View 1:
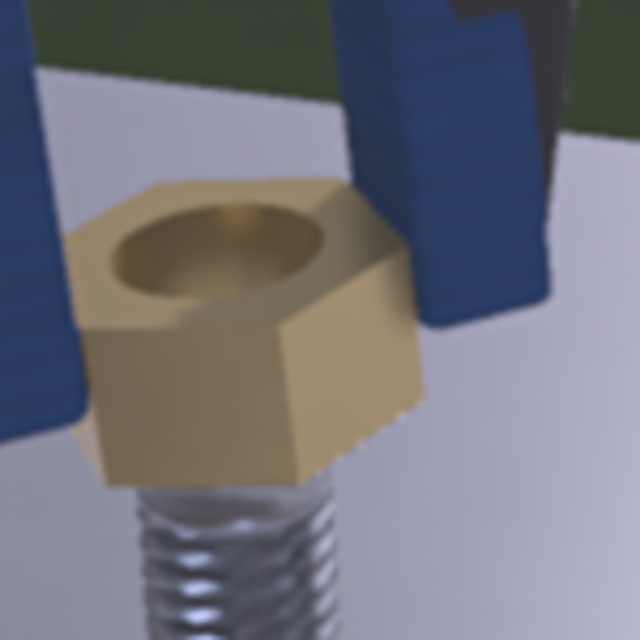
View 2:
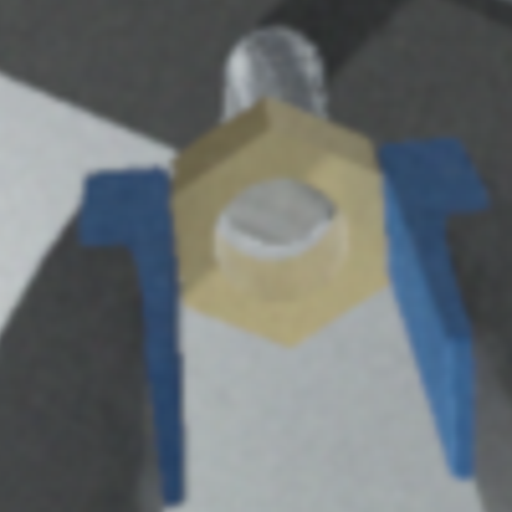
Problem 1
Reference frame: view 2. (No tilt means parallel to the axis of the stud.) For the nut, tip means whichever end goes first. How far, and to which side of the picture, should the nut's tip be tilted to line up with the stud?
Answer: 3.9° to the right

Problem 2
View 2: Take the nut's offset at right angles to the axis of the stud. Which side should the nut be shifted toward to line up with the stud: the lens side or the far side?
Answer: the far side

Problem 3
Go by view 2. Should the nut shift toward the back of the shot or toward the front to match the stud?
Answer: Toward the back

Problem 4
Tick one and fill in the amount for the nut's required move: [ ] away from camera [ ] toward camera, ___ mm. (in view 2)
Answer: Away from camera, 1.7 mm
